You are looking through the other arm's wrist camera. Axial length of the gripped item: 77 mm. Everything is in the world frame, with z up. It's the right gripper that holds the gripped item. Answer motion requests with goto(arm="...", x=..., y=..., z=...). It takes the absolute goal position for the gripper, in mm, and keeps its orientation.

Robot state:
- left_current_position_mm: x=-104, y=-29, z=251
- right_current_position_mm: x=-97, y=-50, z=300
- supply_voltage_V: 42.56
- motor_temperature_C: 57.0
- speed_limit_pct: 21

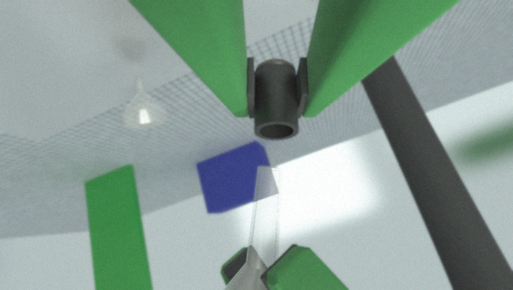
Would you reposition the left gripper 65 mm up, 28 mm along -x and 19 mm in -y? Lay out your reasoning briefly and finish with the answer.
Now at x=-104, y=-29, z=251
Move by x=-28, y=-19, z=65
x: -104 - 28 = -132
y: -29 - 19 = -48
z: 251 + 65 = 316
Answer: goto(arm="left", x=-132, y=-48, z=316)
